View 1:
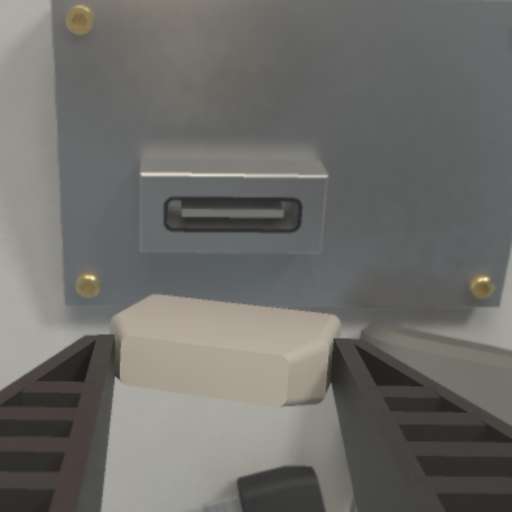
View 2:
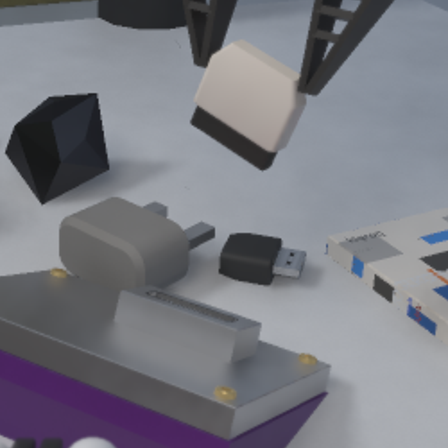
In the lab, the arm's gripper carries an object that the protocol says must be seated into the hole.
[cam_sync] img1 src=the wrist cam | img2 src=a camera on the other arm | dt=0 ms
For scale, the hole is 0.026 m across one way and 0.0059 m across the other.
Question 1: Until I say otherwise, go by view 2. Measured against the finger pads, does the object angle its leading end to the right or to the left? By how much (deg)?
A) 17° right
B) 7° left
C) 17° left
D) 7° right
C
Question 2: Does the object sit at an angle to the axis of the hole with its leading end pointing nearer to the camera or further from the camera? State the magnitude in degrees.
further, 22°
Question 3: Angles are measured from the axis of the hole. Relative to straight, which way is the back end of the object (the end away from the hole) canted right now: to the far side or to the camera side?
Camera side
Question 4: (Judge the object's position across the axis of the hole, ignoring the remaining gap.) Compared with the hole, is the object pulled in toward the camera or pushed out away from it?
Pulled in
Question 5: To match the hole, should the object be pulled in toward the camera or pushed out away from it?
Pushed out
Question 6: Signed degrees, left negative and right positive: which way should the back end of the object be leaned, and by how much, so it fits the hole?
-10°
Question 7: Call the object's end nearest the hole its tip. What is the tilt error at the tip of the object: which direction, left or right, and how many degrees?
Left, 10°
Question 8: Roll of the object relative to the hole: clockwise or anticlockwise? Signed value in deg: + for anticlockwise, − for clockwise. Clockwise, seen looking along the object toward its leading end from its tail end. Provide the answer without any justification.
0
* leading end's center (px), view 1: (250, 322)
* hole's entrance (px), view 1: (233, 214)
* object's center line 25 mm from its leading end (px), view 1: (206, 366)
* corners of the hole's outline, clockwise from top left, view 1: (167, 200), (298, 201), (296, 229), (167, 228)
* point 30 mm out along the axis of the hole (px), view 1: (247, 282)
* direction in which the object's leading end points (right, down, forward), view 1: [0.26, -0.13, 0.96]
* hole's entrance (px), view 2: (191, 306)
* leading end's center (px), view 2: (229, 144)
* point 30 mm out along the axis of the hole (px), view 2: (215, 202)
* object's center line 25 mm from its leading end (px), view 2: (264, 66)
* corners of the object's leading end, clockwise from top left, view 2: (188, 122), (198, 118), (271, 167), (262, 172)
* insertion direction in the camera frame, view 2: [-0.22, 0.97, 0.10]
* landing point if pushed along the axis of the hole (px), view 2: (192, 308)
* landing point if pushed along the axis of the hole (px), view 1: (227, 206)
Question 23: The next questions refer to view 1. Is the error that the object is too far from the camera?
No
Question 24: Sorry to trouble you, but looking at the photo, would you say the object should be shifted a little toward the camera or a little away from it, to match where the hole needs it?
away
